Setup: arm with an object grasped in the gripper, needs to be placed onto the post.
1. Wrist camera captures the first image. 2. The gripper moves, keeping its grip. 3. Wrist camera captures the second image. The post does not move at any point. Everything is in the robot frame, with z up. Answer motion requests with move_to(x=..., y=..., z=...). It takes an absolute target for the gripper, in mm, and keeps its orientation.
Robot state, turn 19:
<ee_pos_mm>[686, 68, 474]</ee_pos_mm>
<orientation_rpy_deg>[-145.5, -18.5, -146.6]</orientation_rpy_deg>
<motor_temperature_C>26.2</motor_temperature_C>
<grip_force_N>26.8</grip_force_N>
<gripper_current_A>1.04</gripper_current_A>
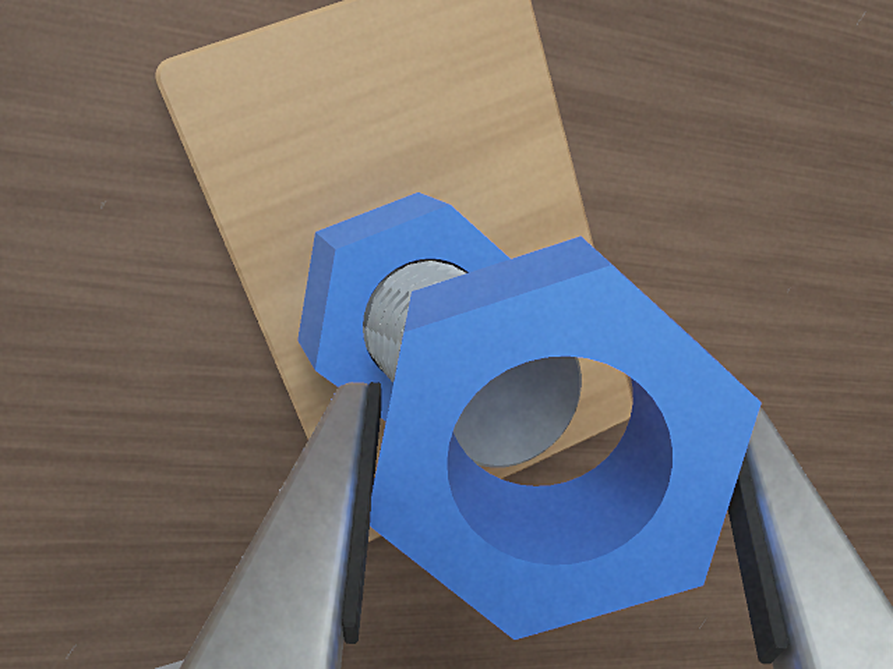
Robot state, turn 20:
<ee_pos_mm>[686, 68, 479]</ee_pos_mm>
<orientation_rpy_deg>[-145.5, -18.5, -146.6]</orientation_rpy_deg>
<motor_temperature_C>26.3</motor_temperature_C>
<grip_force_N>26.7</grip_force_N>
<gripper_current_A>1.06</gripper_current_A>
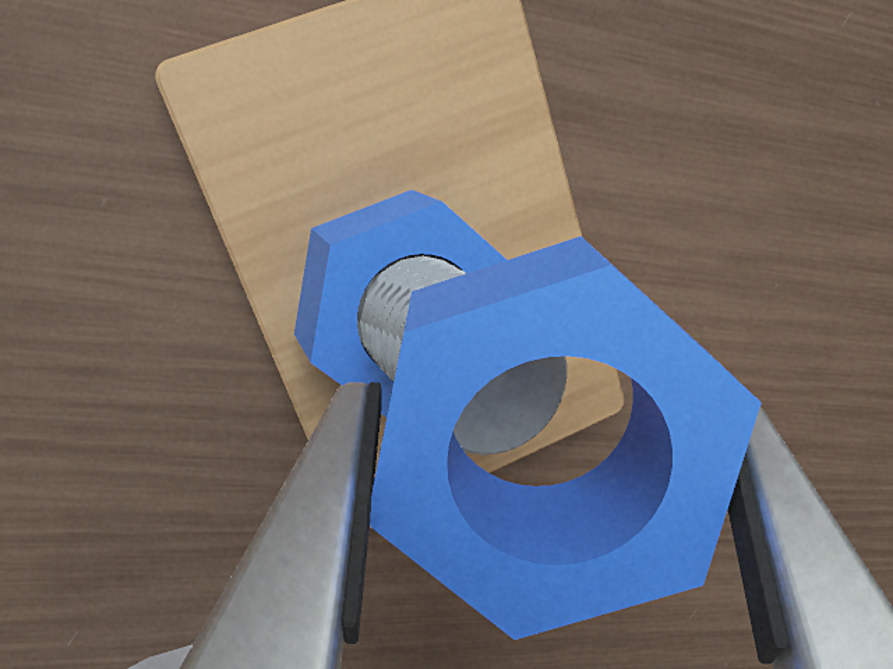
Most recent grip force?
26.7 N

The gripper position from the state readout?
[686, 68, 479]
